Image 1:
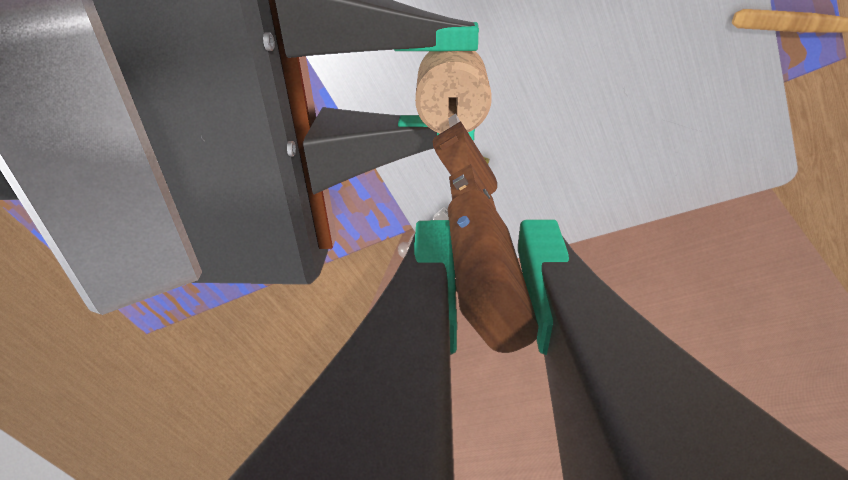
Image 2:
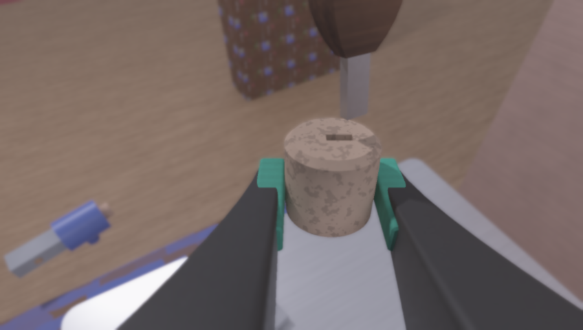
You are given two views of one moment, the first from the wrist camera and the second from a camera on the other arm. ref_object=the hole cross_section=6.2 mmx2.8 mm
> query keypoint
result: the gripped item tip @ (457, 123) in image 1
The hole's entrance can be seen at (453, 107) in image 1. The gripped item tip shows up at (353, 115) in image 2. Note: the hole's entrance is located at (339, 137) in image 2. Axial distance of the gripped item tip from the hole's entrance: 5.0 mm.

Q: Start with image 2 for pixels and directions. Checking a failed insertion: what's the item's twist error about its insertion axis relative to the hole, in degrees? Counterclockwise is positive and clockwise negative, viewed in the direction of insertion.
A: 31.5°
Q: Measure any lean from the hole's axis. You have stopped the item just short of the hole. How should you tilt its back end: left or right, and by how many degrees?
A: Right, 4.2°
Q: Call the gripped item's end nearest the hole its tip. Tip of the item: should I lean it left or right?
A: Left.
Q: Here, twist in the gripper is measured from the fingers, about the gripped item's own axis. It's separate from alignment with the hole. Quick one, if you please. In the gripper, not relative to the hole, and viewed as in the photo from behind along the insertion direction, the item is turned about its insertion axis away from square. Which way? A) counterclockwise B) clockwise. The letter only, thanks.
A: A
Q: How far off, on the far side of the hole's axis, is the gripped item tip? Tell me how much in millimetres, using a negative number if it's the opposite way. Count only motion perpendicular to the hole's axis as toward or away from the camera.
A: +1.6
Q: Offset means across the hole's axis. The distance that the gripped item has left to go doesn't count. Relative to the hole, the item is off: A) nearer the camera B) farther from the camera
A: B
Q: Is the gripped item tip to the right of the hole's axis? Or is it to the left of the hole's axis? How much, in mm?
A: Right, 2.7 mm
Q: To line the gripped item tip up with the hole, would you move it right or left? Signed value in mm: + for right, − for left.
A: -2.7
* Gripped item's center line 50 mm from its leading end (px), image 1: (475, 208)
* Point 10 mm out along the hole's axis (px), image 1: (453, 121)
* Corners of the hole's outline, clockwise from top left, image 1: (448, 97), (457, 97), (457, 117), (448, 117)
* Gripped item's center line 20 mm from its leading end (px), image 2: (356, 21)
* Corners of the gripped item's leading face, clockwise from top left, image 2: (339, 117), (360, 110), (367, 113), (347, 120)
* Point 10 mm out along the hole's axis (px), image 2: (343, 97)
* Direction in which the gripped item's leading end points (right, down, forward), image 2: [0.07, 0.85, 0.52]
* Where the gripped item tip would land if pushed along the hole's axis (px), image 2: (351, 134)
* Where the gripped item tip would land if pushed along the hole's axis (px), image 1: (456, 116)
